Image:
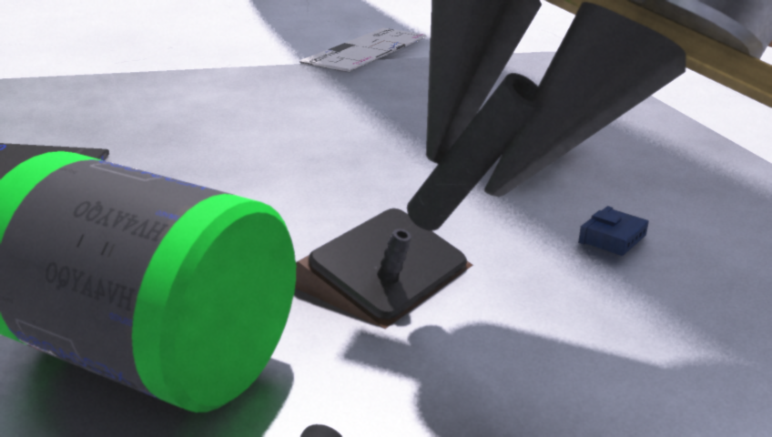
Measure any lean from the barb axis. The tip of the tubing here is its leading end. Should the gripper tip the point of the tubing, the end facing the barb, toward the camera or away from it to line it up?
Toward the camera

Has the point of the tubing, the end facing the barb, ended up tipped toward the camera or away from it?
Away from it

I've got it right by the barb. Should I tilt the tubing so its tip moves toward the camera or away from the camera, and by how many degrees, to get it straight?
Tip toward the camera, 7.6°

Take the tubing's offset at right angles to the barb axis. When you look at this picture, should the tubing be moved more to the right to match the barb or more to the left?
left

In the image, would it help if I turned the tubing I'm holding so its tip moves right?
Yes

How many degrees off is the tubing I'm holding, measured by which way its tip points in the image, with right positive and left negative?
-14.5°

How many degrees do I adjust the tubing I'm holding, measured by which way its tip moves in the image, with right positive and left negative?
14.5°
